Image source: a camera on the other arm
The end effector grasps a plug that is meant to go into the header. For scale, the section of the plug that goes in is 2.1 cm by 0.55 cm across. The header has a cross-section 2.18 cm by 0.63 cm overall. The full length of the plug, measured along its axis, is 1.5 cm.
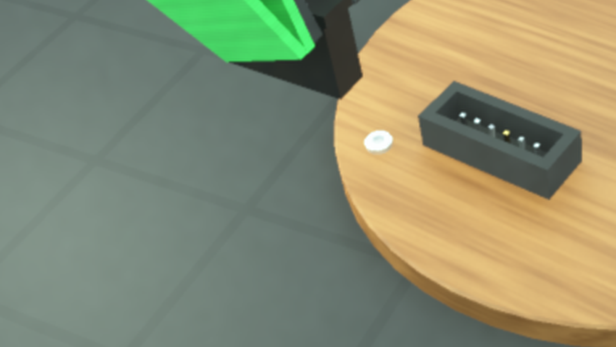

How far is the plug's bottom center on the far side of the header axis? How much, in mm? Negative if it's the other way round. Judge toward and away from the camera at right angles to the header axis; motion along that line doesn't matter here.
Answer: -7
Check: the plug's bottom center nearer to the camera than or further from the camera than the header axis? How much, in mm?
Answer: 7 mm nearer
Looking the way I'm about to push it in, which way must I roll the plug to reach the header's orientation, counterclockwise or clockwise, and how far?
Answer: Clockwise, 5°.
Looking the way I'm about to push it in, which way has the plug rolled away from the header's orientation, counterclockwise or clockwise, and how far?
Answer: Counterclockwise, 5°.
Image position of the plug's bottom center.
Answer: (293, 70)
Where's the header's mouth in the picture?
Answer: (498, 123)
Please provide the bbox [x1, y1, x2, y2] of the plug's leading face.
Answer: [226, 41, 363, 101]
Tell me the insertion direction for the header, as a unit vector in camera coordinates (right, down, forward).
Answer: [0.08, 0.70, 0.71]
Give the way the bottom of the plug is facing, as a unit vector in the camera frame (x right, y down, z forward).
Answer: [0.08, 0.70, 0.70]
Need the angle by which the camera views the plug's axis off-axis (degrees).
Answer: 53
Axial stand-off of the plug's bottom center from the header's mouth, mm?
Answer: 24 mm
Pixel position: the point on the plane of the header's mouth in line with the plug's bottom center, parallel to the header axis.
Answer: (324, 183)
